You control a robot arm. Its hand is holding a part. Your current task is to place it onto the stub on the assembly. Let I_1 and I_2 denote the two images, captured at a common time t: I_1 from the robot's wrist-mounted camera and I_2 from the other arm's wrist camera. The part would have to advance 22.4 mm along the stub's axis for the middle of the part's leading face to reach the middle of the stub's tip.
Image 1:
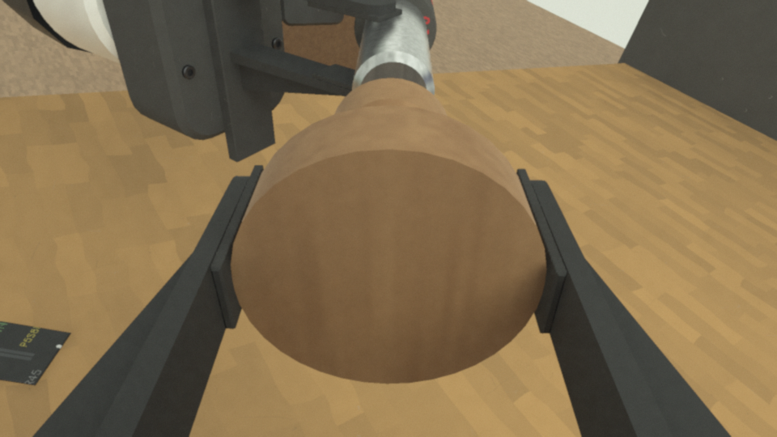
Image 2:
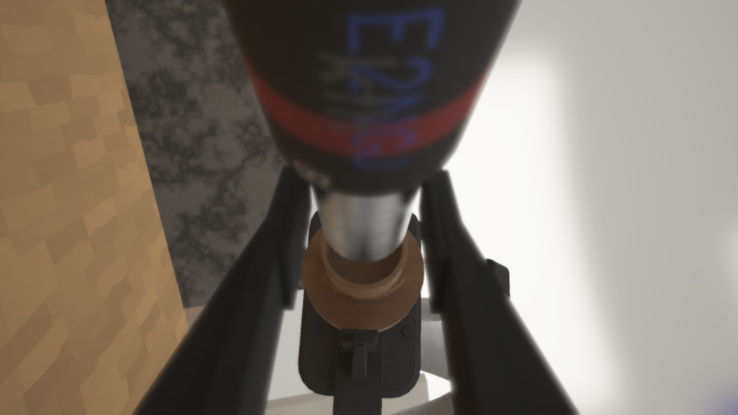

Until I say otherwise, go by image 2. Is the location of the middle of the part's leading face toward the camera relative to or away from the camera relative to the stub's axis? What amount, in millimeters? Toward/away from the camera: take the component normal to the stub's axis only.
toward, 0.3 mm
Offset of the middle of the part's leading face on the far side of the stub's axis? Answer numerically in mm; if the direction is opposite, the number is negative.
-0.3
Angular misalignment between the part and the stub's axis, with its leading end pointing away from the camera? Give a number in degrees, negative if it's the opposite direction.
-0.6
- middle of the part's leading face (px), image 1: (390, 135)
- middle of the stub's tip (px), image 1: (393, 95)
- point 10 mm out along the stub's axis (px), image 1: (392, 111)
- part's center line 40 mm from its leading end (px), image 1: (388, 250)
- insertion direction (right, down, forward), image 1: [0.02, -0.59, 0.81]
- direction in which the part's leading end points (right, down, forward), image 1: [0.01, -0.59, 0.81]
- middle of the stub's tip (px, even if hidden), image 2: (364, 222)
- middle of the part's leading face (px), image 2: (364, 245)
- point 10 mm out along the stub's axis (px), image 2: (364, 233)
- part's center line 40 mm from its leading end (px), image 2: (363, 271)
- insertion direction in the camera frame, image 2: [0.02, -0.32, -0.95]
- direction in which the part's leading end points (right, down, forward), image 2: [0.02, -0.31, -0.95]
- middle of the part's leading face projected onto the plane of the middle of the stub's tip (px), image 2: (364, 223)
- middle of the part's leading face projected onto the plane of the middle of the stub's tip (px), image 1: (392, 95)
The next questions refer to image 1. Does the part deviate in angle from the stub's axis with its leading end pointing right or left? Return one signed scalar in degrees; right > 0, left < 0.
-0.6
